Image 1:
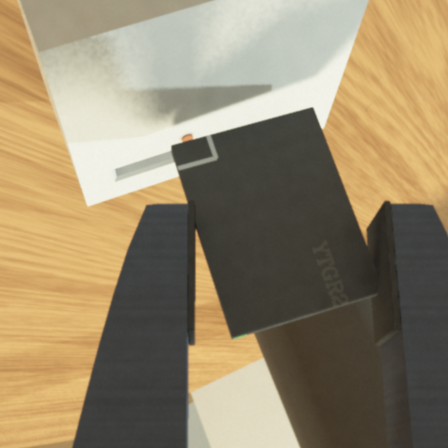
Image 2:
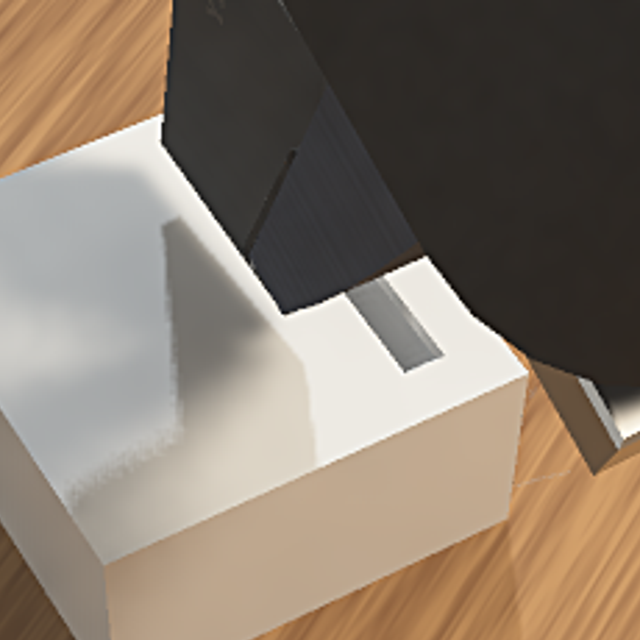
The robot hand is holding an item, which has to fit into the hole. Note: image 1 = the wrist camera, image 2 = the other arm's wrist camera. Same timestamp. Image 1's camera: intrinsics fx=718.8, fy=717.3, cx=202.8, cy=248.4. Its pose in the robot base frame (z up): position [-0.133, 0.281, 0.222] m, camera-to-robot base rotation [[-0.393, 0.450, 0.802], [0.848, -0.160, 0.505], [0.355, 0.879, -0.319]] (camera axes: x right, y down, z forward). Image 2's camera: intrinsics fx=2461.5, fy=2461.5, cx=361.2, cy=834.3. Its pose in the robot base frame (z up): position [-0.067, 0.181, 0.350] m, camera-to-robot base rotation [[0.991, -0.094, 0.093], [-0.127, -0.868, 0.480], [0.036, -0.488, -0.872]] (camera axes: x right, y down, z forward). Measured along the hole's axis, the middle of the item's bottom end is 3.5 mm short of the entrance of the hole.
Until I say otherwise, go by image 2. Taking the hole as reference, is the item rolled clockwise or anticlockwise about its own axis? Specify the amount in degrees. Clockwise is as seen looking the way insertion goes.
1° anticlockwise

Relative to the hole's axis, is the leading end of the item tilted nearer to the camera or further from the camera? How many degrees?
0°

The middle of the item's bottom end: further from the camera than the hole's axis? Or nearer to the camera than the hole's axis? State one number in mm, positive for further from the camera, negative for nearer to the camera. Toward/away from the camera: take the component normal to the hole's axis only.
2.4

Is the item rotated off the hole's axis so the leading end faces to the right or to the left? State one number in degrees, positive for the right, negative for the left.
-6

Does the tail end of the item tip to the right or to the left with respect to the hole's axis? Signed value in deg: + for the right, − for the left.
6

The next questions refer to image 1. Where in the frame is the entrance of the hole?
(186, 152)

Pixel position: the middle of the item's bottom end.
(241, 127)

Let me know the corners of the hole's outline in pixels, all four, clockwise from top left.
(115, 170), (256, 124), (254, 134), (117, 179)

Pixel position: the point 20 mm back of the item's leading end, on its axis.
(282, 242)

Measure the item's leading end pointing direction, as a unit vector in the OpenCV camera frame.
[-0.30, -0.92, 0.25]

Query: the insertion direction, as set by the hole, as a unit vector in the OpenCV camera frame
[-0.36, -0.88, 0.32]

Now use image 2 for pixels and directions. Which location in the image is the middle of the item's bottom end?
(230, 226)

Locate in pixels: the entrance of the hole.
(352, 272)

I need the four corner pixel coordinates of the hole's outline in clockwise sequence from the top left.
(271, 193), (302, 180), (436, 354), (404, 368)

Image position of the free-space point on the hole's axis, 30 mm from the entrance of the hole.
(363, 35)

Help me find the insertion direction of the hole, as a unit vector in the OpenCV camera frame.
[-0.04, 0.49, 0.87]

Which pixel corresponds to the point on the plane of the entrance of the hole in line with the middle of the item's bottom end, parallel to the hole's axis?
(230, 251)

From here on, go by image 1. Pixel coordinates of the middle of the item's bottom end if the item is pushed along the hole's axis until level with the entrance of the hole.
(233, 110)

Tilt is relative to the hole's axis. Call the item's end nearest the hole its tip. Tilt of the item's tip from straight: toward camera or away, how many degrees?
Toward, 4°

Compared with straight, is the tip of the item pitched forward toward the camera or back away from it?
The tip is pitched forward toward the camera.
